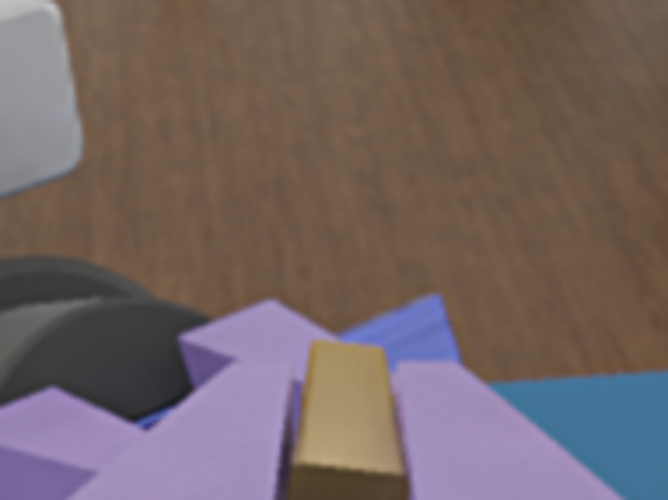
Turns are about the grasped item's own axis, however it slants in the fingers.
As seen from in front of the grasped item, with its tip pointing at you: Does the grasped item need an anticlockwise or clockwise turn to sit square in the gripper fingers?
Clockwise
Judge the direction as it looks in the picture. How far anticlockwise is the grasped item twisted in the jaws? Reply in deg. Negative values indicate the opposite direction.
-7
